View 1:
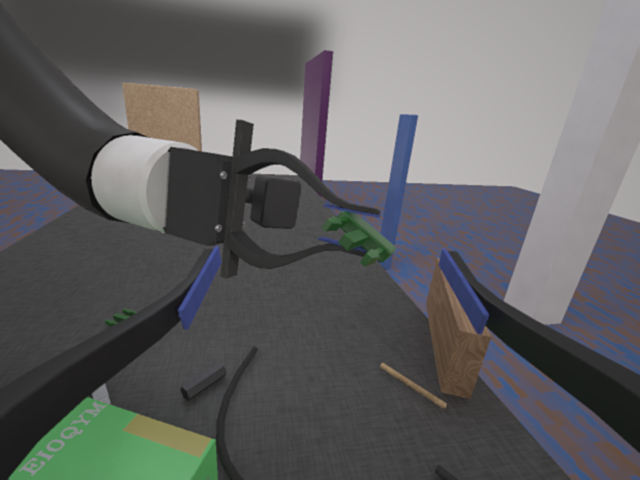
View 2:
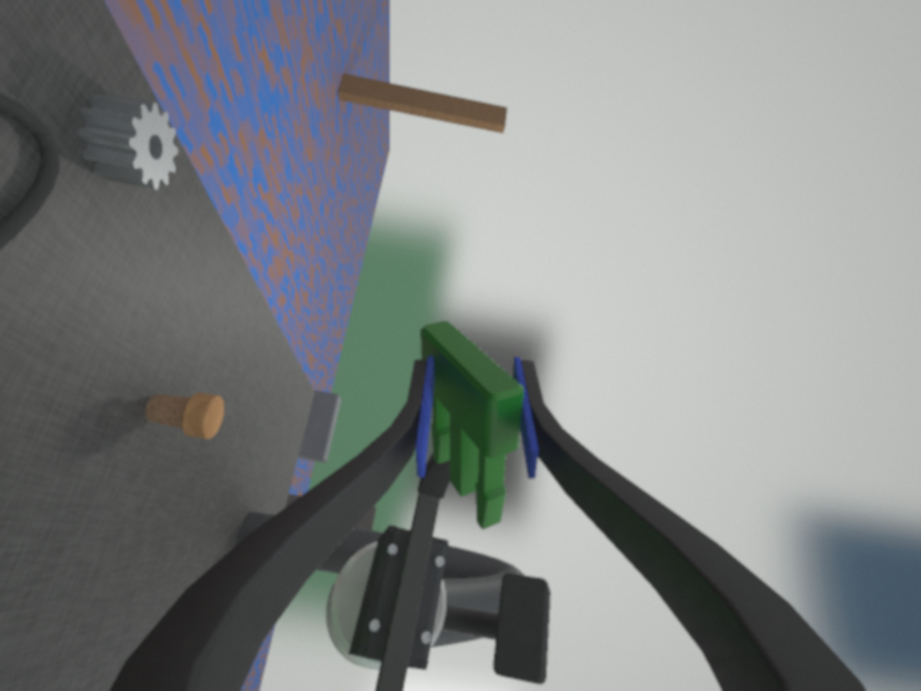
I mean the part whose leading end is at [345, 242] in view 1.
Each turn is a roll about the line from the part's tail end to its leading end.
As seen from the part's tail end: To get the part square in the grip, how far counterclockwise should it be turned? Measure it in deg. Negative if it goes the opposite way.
-28
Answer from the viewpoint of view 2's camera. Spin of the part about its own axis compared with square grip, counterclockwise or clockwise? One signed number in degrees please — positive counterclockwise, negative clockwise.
28
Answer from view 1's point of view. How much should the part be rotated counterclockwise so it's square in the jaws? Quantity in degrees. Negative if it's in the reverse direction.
28
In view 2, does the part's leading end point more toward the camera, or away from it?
away
